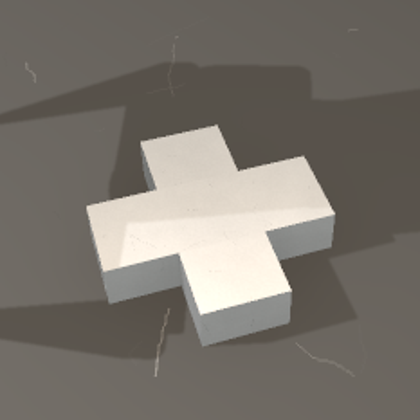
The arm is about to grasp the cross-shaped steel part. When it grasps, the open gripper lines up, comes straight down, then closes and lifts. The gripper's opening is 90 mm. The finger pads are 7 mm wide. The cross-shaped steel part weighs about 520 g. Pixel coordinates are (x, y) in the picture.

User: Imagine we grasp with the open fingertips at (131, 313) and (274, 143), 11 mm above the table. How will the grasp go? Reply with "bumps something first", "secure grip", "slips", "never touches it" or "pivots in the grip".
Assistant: secure grip
